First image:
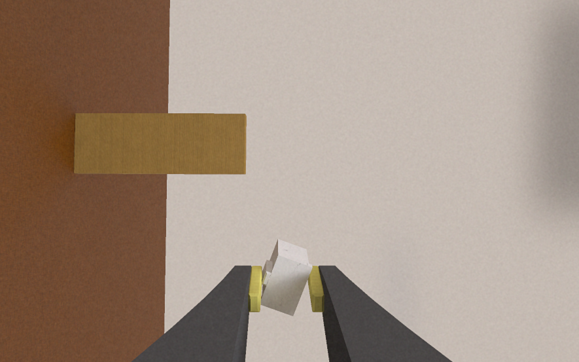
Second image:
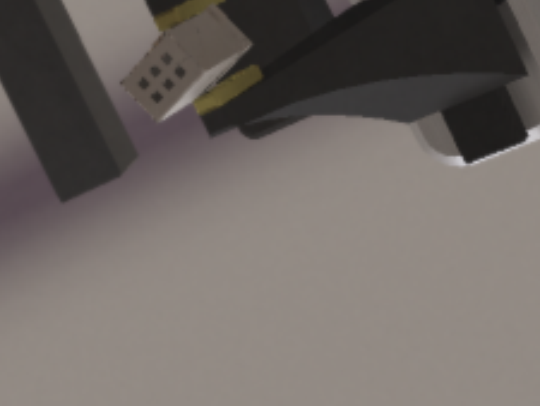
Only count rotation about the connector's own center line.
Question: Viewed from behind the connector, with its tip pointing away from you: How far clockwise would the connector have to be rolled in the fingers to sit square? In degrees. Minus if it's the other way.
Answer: -20
